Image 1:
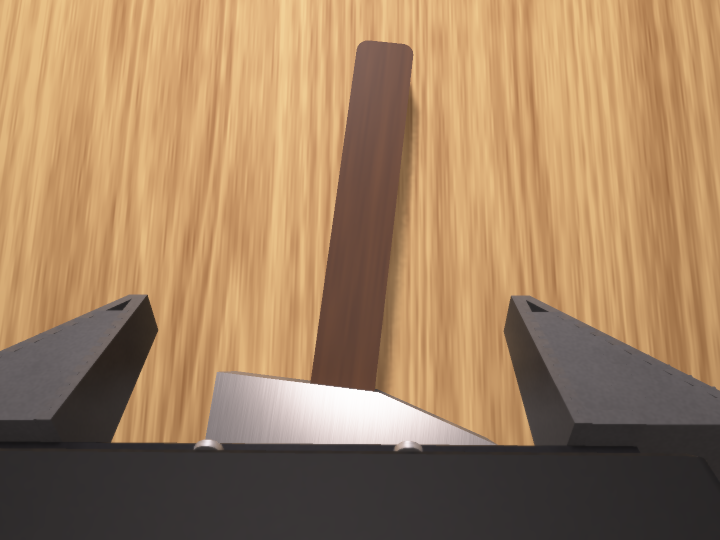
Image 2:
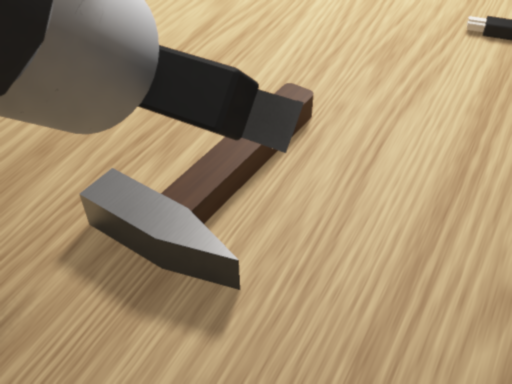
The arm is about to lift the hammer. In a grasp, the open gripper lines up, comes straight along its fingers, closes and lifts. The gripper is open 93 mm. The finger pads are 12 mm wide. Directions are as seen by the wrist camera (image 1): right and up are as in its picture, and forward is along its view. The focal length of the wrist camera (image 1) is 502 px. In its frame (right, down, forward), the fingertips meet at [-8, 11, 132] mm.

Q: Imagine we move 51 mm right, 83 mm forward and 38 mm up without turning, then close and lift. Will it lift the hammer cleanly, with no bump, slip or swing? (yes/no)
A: no

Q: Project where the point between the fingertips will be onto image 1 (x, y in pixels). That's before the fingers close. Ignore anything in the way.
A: [459, 207]

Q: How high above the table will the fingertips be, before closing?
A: 13 mm

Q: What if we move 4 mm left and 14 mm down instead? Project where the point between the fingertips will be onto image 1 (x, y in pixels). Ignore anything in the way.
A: [315, 364]

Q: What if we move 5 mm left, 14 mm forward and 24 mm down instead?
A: [314, 389]

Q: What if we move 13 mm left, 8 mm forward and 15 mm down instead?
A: [285, 362]

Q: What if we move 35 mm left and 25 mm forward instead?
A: [221, 306]

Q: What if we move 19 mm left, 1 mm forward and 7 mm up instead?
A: [256, 285]

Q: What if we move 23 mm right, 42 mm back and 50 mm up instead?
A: [444, 54]
